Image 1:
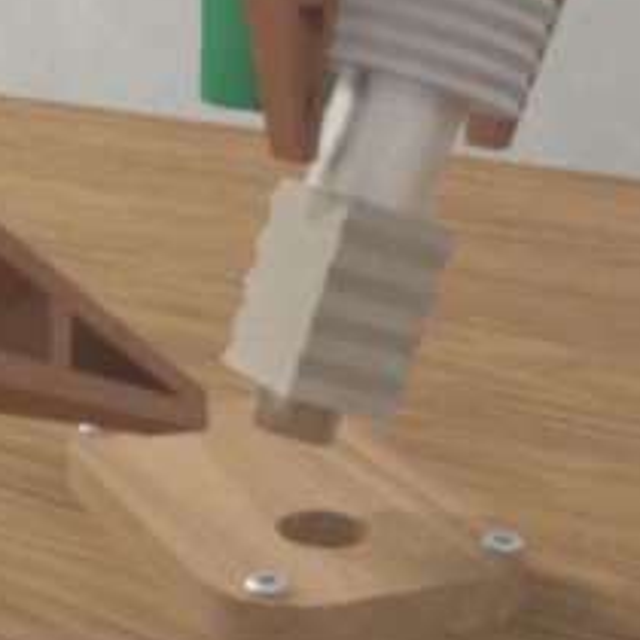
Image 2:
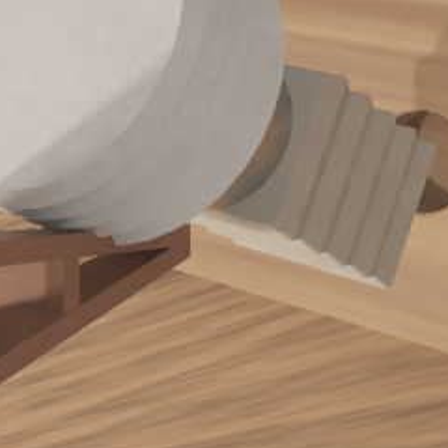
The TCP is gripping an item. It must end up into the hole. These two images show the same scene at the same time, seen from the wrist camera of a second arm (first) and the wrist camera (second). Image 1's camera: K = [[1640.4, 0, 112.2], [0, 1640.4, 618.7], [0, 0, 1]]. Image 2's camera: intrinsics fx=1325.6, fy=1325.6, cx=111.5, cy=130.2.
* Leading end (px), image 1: [291, 433]
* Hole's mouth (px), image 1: [323, 528]
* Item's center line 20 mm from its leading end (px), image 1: [346, 265]
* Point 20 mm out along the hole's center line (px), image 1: [333, 367]
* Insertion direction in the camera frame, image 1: [0.00, 0.89, 0.45]
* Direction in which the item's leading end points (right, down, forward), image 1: [-0.28, 0.92, 0.27]
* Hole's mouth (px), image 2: [420, 161]
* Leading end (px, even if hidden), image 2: [353, 208]
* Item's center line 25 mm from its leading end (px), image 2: [230, 136]
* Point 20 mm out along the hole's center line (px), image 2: [334, 173]
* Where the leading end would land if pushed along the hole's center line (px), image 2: [404, 198]
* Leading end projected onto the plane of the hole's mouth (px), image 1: [287, 529]
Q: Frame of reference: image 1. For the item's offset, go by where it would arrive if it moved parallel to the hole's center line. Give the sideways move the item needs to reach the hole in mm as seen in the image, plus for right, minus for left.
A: +4.4 mm
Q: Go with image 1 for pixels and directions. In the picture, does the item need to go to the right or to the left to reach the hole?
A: It needs to go to the right.
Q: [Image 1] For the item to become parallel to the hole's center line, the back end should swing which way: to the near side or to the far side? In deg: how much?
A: 12.2° to the near side
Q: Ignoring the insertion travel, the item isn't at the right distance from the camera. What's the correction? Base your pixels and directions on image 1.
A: Move it farther from the camera.
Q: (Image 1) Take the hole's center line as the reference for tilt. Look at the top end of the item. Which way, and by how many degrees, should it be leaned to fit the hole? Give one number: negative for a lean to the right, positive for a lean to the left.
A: +15.1°
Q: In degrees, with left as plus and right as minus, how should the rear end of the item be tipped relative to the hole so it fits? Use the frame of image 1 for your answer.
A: +15.1°
